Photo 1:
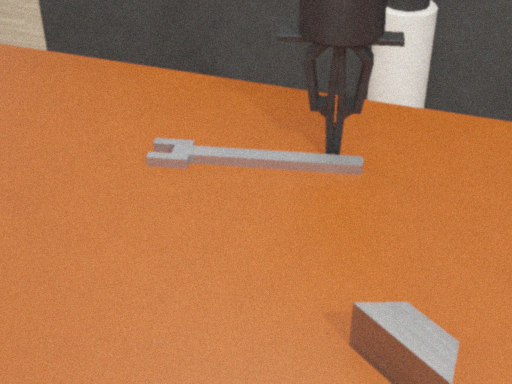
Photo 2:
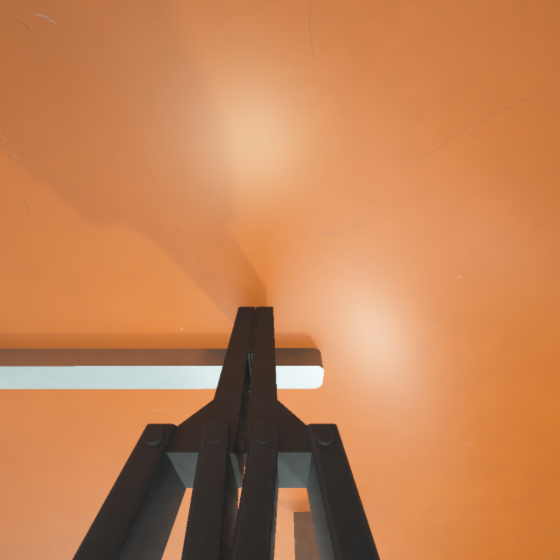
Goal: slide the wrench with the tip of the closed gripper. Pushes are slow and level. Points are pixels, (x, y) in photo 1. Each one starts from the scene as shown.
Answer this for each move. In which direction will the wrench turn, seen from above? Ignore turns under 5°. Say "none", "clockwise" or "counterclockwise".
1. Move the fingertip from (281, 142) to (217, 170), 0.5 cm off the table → none
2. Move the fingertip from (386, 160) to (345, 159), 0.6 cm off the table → none
